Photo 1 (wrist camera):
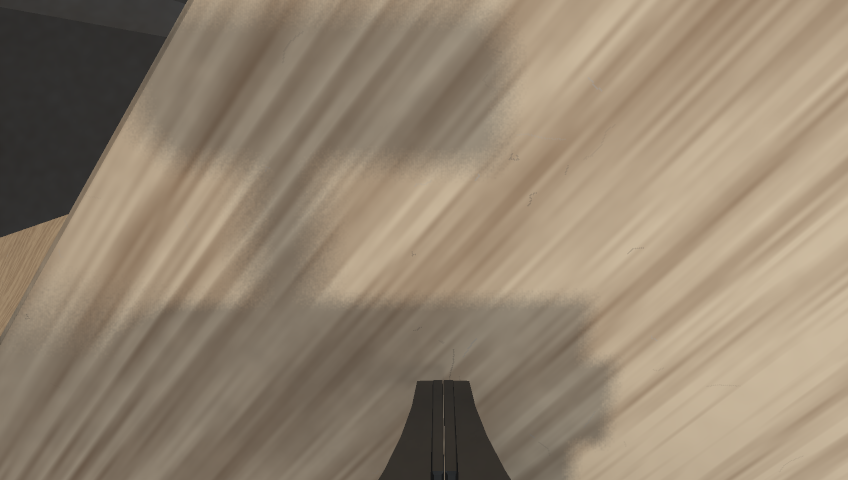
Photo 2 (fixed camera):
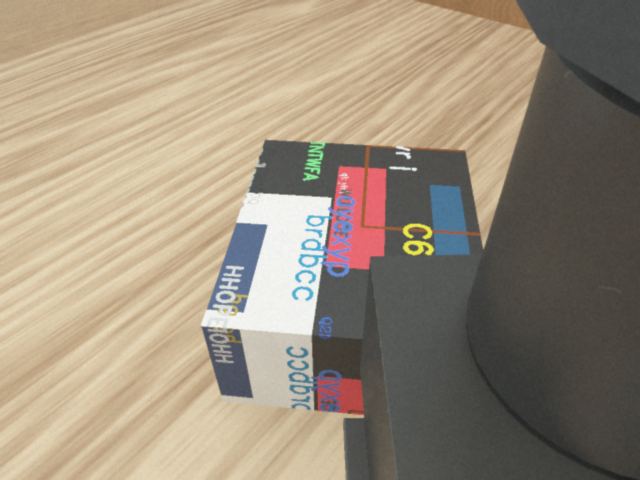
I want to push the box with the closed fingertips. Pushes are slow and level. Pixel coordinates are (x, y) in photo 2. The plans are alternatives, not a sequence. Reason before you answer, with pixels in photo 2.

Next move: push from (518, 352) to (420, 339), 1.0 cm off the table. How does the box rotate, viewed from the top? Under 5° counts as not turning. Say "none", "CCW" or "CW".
Center of mass: (354, 264)
Looking along the push, its line passes 2.7 cm left of the center of mass.
Pushing on the left turns it clockwise.
Answer: CW

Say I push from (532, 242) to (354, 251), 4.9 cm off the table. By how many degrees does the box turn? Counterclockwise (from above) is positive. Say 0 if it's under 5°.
Center of mass: (354, 264)
Looking along the push, its line passes 1.0 cm left of the center of mass.
Pushing on the left turns it clockwise.
Answer: -8

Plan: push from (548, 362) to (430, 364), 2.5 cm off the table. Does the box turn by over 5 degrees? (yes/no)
Center of mass: (354, 264)
Looking along the push, its line passes 5.7 cm left of the center of mass.
Pushing on the left turns it clockwise.
Answer: yes

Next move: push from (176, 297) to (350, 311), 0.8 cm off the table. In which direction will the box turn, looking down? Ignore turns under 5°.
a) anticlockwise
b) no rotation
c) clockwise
Center of mass: (354, 264)
Looking along the push, its line passes 1.3 cm right of the center of mass.
Pushing on the right turns it counterclockwise.
Answer: a

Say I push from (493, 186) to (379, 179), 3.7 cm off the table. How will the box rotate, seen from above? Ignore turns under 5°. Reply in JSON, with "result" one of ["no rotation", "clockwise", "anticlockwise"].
Center of mass: (354, 264)
Looking along the push, its line passes 6.5 cm right of the center of mass.
Pushing on the right turns it counterclockwise.
Answer: {"result": "anticlockwise"}

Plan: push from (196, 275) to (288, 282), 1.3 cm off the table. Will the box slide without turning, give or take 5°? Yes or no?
Center of mass: (354, 264)
The line of the push goes through the center of mass.
That leaves almost no lever to turn it.
Answer: Yes

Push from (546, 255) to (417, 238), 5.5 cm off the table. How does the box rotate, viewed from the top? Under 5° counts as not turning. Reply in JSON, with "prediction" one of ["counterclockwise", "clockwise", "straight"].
Center of mass: (354, 264)
Looking along the push, its line passes 0.1 cm left of the center of mass.
That leaves almost no lever to turn it.
Answer: {"prediction": "straight"}

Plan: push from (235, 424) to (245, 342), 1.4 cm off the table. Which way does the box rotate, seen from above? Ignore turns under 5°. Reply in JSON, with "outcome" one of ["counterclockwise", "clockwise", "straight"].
Center of mass: (354, 264)
Looking along the push, its line passes 5.4 cm left of the center of mass.
Pushing on the left turns it clockwise.
Answer: {"outcome": "clockwise"}
